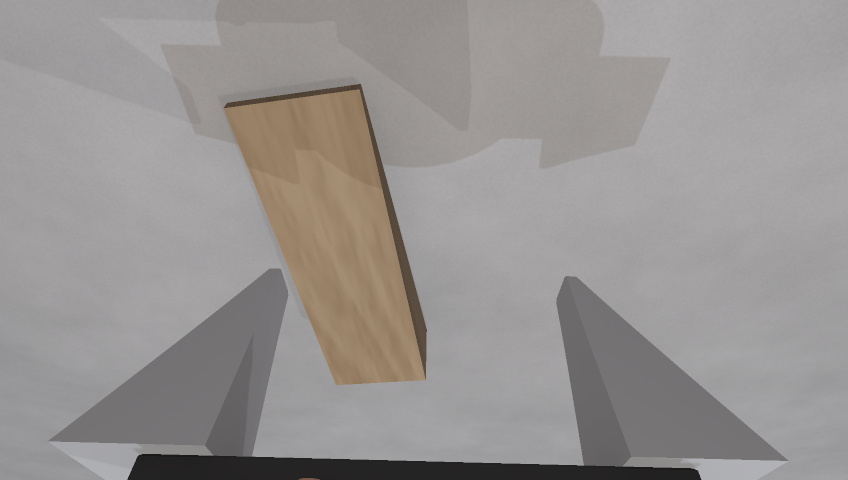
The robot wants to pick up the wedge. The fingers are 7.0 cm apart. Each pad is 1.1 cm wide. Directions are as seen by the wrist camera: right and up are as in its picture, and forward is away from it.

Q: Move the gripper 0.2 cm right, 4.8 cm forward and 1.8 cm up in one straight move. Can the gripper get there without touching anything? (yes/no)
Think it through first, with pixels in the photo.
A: Path of the gripper's tip: (422, 284) to (428, 222)
Height above the table: 3.9 cm to -0.7 cm
After 3.1 cm, a finger hits the wedge at (318, 248).
Answer: no
